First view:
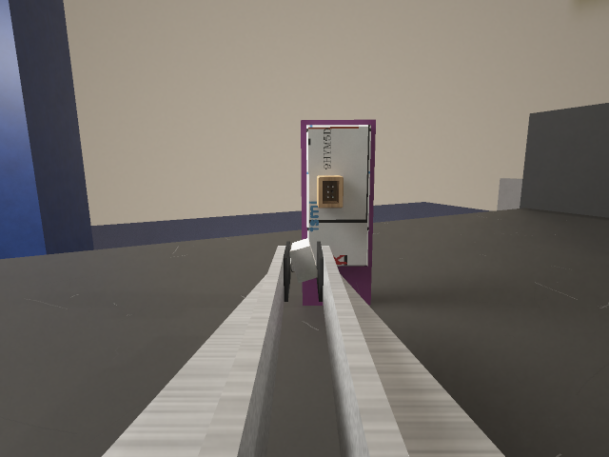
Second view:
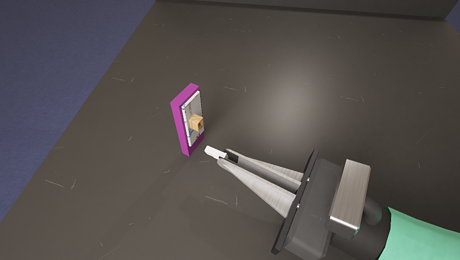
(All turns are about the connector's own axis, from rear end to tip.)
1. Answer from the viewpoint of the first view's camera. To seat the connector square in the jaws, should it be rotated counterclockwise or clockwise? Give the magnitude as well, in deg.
17° clockwise

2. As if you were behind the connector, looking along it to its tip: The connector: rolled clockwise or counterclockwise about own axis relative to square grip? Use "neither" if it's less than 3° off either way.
counterclockwise
